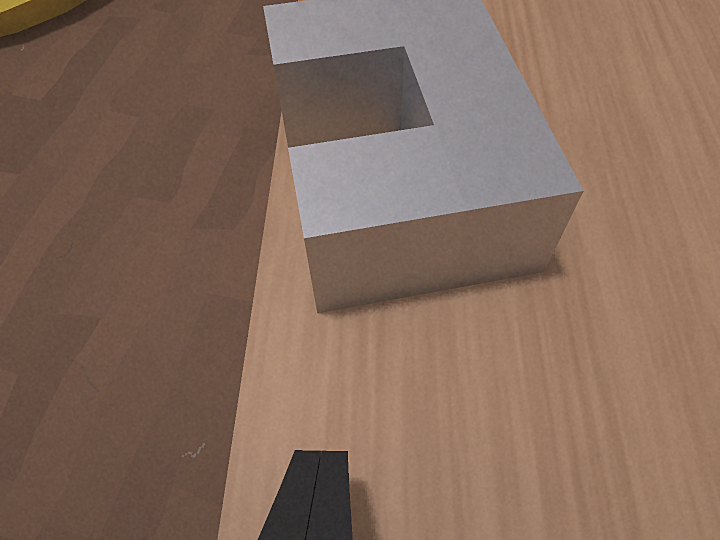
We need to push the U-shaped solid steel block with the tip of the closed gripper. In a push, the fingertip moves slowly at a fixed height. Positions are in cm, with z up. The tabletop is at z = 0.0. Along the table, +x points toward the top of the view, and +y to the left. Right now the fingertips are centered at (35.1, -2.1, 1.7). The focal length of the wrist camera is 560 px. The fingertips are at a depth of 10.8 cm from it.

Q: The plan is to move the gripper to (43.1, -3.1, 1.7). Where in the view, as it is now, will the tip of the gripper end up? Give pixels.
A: (368, 157)

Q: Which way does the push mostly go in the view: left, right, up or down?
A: up

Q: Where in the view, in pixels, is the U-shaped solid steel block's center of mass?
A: (411, 132)

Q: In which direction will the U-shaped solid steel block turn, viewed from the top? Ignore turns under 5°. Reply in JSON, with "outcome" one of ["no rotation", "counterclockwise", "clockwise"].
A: {"outcome": "clockwise"}

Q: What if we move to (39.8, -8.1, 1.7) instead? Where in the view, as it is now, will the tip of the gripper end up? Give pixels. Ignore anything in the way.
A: (582, 257)
